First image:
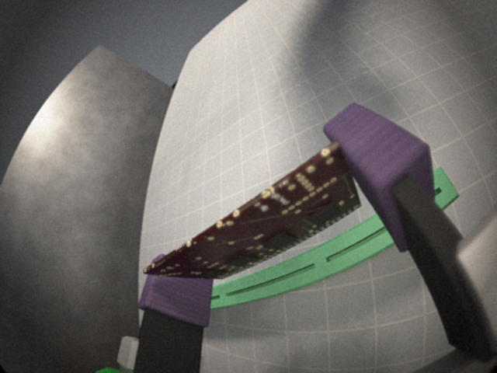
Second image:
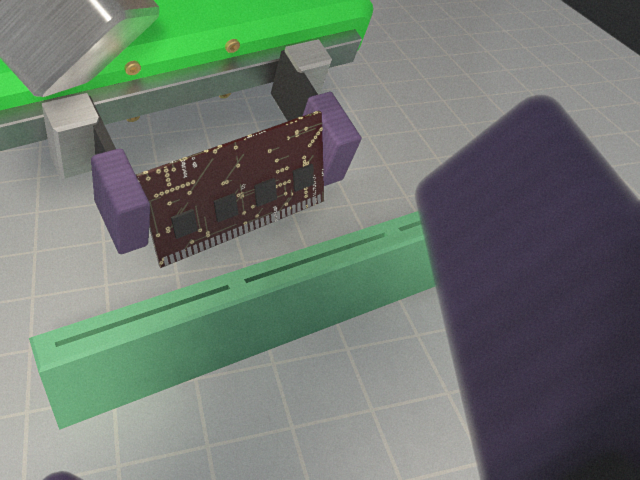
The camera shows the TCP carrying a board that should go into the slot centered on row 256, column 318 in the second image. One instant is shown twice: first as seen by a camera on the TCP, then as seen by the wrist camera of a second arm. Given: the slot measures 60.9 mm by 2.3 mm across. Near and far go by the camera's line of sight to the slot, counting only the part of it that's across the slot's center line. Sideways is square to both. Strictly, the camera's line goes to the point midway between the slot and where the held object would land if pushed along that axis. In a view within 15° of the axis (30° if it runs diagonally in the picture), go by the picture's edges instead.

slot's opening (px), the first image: (263, 284)
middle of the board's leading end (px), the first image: (283, 249)
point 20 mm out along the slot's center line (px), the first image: (238, 287)
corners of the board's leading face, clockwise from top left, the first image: (223, 275), (356, 203), (359, 207), (224, 278)
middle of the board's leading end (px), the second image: (245, 232)
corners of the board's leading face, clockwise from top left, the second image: (161, 264), (319, 200), (321, 202), (163, 267)
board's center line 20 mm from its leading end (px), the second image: (239, 183)
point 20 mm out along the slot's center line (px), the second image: (320, 215)
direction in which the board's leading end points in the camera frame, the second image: [0.02, 0.74, 0.67]
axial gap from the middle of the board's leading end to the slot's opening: 28.4 mm
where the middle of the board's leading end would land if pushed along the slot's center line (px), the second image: (248, 294)
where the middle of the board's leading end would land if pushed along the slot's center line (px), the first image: (312, 251)

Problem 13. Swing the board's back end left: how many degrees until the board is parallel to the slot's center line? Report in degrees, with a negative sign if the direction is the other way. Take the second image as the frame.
-3

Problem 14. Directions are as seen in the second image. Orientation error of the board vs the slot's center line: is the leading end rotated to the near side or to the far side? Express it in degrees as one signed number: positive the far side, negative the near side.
2

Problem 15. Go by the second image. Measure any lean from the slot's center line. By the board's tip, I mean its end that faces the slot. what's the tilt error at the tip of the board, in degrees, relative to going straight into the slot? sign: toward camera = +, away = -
-2°

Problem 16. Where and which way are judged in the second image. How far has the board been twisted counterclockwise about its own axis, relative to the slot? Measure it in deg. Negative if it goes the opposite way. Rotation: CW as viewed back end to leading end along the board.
3

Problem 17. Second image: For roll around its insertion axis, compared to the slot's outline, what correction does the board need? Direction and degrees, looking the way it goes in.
Clockwise 3°

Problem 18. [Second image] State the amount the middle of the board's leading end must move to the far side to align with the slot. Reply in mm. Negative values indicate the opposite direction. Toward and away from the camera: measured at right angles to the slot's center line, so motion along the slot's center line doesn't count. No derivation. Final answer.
19.9

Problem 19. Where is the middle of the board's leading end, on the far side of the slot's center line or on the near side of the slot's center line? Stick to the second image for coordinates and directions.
near side

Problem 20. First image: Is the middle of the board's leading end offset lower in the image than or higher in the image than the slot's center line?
higher

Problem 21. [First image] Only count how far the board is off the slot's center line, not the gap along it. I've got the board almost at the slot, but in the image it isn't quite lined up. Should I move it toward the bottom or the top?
bottom

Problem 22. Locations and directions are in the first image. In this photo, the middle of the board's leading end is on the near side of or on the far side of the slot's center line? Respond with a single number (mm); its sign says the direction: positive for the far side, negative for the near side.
-29.3

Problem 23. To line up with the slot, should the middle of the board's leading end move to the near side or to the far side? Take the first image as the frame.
far side
